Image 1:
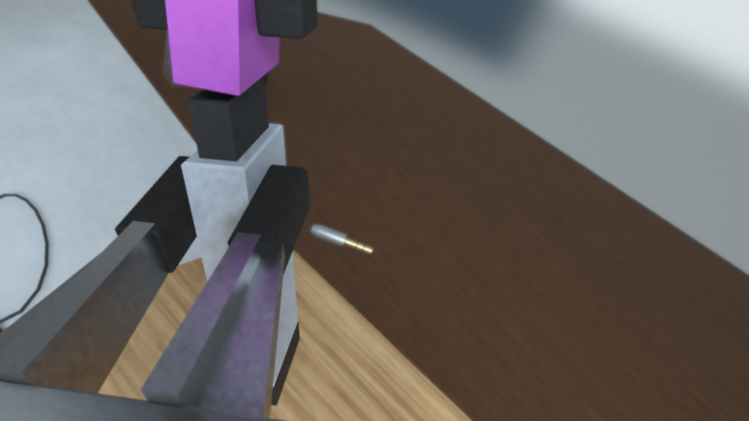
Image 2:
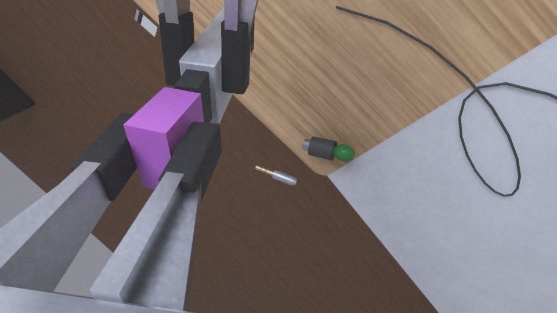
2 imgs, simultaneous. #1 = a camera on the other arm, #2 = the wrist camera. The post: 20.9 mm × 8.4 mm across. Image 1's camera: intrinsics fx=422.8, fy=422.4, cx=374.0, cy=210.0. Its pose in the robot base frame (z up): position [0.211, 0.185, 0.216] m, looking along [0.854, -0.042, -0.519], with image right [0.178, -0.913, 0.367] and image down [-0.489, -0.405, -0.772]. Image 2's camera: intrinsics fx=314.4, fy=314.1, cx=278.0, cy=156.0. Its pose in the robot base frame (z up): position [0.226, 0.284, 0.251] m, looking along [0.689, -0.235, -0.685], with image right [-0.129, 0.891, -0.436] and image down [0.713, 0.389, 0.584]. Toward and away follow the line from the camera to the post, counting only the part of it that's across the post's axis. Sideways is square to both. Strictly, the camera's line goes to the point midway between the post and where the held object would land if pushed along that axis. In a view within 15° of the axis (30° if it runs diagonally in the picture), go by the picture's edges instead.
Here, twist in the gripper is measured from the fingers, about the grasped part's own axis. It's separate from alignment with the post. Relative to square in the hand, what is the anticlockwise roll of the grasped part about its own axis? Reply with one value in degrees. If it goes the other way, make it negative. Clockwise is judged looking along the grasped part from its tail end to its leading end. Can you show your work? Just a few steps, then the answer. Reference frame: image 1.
Across its leading end, its midline runs from (203, 67) to (261, 78)
Square in the fingers, that would run from (203, 67) to (261, 78)
So it's rolled about 0°
So: 0
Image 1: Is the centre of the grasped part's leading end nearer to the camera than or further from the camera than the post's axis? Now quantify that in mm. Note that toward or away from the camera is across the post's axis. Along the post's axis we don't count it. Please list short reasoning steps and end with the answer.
Image 1: leading end at (232, 73), post at (229, 86)
Image 2: leading end at (187, 121), post at (189, 112)
Let g be the gap along the axis, d the offset away from image 1's camera, and s the offset to the right in image 1
s ≈ 0.9 mm
In image 1 it looks 2.8 mm out along the axis: 0.96 g + 0.28 d = 2.8
In image 2 it looks 1.0 mm across the axis (right is positive): 0.82 d - 0.57 s = 1.0
Solving: g = 2.4 mm, d = 1.8 mm
So: further, 1.8 mm
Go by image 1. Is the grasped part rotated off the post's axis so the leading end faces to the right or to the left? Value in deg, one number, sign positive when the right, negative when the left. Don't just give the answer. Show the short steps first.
Leading end at (232, 73)
10 mm back along its center line: (230, 25)
If it were straight, that would be at (225, 24)
The difference has a component of 5.2 px to the right
At about 5.03 px/mm, that's 5.2 / 5.03 = 1.0 mm
Its tail end leans asin(1.0 / 10) = 6° that way, so its leading end points to the left
So: -6
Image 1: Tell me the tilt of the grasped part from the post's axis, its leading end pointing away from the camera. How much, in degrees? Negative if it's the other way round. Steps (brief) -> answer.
If it were straight, the grasped part would be seen about 76° from end-on
It's seen about 72° from end-on
Its tail end leans 76 - 72 = 4° nearer to the camera, so its leading end points further from the camera
So: 4
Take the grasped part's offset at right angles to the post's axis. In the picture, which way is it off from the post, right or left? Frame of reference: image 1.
right
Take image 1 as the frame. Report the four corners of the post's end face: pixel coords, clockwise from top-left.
(187, 99), (230, 73), (264, 75), (228, 103)
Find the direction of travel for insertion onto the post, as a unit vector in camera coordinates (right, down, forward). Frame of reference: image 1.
[-0.04, 0.84, 0.53]
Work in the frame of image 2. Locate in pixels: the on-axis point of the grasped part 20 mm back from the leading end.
(159, 155)
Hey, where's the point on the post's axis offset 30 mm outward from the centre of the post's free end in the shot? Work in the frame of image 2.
(155, 168)
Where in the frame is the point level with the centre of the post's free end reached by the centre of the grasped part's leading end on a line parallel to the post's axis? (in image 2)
(189, 117)
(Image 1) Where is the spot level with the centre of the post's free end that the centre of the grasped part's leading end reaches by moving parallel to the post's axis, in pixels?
(233, 84)
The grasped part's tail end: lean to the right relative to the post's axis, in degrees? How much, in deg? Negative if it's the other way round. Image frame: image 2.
-6
